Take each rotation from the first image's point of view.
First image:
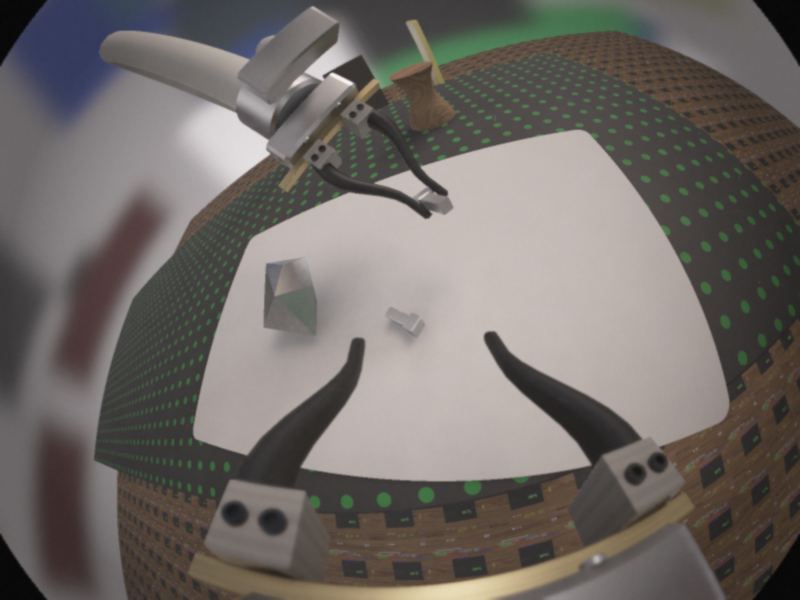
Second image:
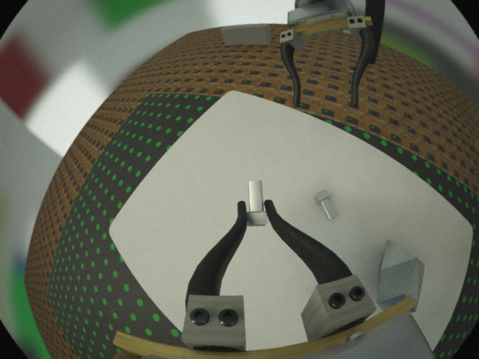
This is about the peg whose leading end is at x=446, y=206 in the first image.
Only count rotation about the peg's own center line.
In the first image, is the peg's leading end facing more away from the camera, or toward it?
Toward
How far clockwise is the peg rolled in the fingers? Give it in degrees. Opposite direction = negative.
15
